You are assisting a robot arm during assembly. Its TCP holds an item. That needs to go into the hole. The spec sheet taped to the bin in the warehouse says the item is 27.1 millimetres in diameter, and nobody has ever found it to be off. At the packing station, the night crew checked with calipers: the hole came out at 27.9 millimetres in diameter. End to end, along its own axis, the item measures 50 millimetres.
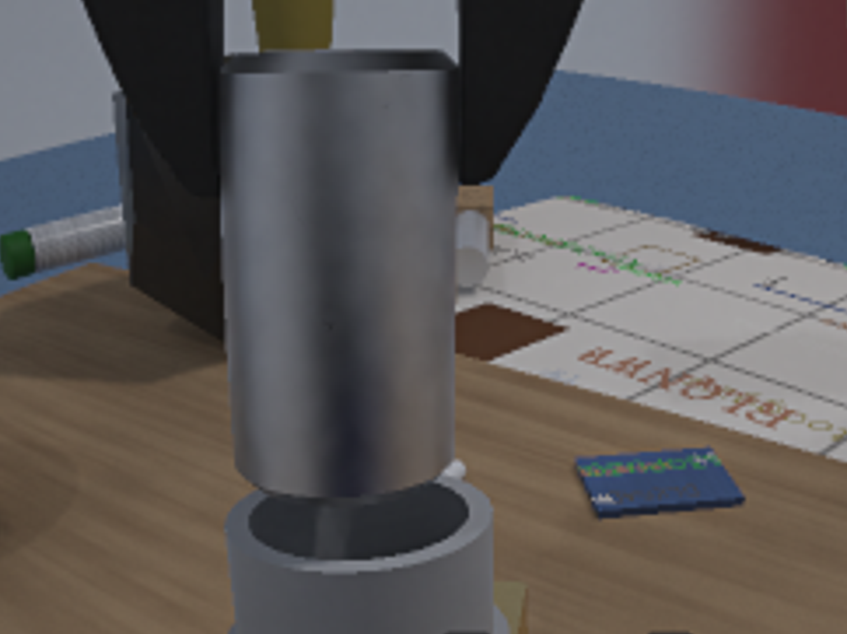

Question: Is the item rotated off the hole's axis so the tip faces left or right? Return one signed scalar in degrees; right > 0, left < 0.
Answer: -1
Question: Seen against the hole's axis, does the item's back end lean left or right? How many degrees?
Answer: right, 1°
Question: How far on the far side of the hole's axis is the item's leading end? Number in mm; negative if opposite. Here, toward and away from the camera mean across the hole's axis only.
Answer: -0.6
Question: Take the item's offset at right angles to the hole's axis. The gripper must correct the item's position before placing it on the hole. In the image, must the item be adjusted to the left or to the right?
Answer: To the right
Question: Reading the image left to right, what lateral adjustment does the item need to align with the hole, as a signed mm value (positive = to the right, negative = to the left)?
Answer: +1.3 mm
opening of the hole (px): (358, 513)
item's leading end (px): (345, 469)
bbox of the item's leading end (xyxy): [252, 437, 438, 507]
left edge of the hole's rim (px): (248, 520)
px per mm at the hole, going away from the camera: 3.1
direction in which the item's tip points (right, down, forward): [-0.05, 0.92, 0.40]
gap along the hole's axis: 6.2 mm
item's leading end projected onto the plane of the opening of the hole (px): (347, 516)
